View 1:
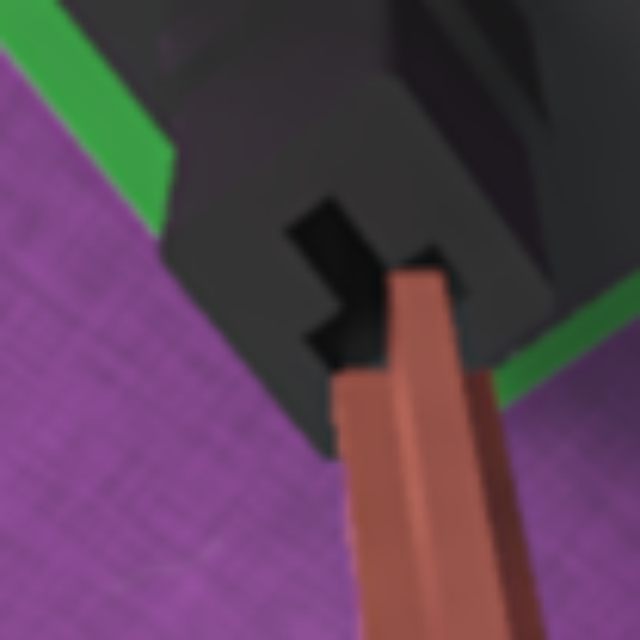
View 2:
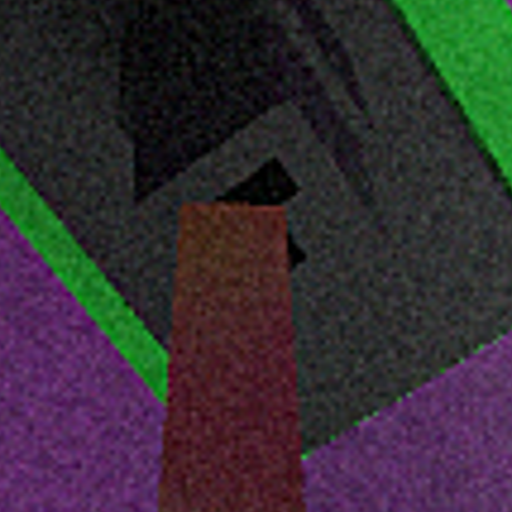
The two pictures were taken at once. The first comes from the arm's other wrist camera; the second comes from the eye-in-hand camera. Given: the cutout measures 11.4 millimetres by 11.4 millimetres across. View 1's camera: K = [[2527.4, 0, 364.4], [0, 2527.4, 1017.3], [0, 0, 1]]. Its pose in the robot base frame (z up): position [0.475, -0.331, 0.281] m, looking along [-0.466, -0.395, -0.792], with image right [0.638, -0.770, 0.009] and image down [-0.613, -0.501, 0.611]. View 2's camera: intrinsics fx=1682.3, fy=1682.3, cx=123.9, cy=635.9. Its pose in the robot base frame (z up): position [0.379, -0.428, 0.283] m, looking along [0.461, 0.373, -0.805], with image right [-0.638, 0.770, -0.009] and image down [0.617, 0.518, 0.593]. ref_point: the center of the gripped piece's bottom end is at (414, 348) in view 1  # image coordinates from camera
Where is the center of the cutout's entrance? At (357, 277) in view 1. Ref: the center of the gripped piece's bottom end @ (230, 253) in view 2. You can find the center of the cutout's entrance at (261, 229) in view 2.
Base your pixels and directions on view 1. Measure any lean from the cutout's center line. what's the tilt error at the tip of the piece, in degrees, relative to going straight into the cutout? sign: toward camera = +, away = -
+2°
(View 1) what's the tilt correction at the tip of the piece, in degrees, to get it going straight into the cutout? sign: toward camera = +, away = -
-2°
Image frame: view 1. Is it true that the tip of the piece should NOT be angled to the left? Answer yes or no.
yes
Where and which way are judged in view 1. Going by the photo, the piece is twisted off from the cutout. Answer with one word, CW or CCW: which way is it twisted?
CW
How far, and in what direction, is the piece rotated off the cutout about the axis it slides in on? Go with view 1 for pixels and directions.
37 degrees clockwise
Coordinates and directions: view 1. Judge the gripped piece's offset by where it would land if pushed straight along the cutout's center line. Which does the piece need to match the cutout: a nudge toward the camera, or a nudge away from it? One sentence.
It needs a nudge toward the camera.
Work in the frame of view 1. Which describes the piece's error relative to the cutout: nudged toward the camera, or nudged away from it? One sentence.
It's nudged away from the camera.
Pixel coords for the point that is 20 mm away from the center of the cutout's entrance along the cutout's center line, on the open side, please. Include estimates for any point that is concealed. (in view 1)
(359, 400)
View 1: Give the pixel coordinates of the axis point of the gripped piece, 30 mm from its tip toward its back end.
(451, 579)
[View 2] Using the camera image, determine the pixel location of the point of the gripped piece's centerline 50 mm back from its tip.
(229, 497)
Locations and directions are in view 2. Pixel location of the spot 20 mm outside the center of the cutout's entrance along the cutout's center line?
(273, 312)
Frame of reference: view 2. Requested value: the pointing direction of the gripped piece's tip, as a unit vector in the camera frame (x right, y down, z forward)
[0.06, -0.56, 0.83]
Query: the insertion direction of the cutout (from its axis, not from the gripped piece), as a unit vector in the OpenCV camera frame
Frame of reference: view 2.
[0.01, -0.59, 0.81]
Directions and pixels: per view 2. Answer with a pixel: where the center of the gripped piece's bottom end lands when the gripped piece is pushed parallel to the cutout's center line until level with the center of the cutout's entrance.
(227, 218)
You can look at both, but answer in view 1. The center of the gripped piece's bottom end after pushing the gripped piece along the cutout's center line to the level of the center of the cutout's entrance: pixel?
(411, 295)
